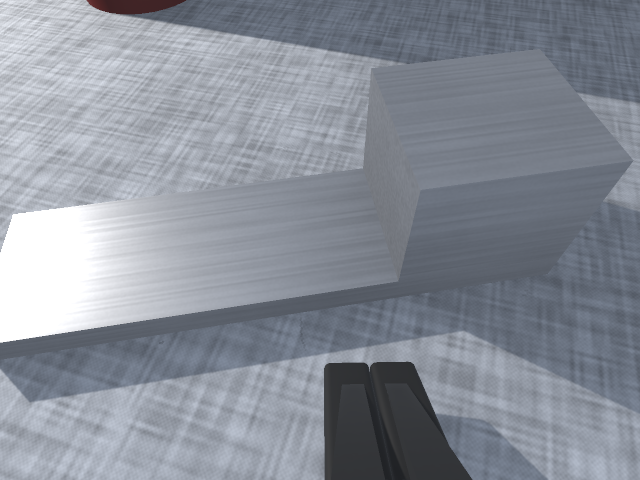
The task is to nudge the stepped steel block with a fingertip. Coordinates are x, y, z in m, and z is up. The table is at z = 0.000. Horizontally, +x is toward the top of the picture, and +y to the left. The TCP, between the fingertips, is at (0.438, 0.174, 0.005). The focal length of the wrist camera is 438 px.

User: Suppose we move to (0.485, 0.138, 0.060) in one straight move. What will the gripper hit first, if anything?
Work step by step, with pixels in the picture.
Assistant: Path of the gripper's tip: (369, 384) to (555, 63)
Height above the table: 0.005 m to 0.060 m
After 0.039 m, a finger hits the stepped steel block at (413, 220).
Answer: The stepped steel block

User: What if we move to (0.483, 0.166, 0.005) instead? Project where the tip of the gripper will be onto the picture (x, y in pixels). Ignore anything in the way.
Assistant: (388, 235)

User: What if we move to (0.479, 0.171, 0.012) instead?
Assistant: (372, 230)

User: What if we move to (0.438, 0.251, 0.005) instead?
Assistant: (54, 386)
